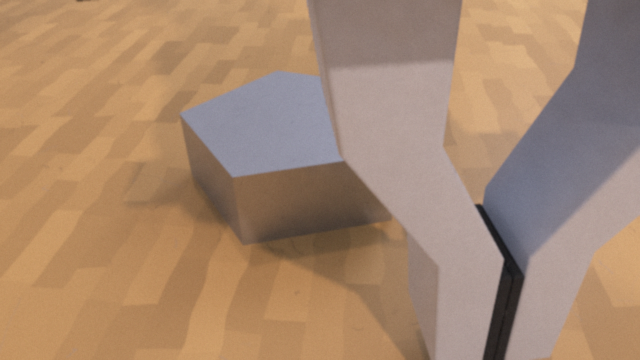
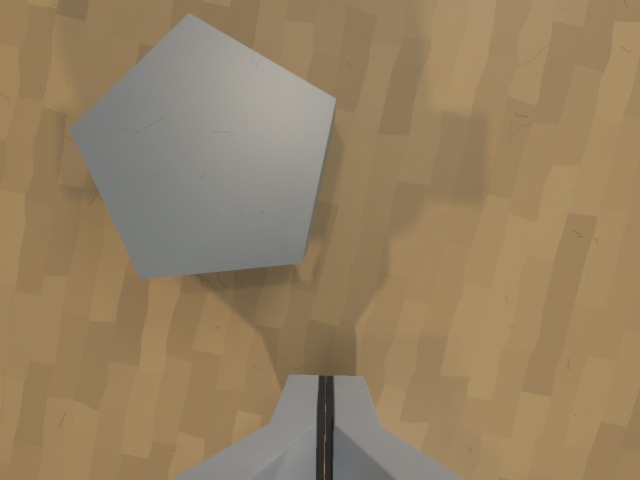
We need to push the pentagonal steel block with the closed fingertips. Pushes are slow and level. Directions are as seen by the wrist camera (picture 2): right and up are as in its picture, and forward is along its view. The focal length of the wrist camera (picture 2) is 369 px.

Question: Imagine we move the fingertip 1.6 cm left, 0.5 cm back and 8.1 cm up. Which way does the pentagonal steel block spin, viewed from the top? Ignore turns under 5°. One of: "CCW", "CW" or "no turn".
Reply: CCW
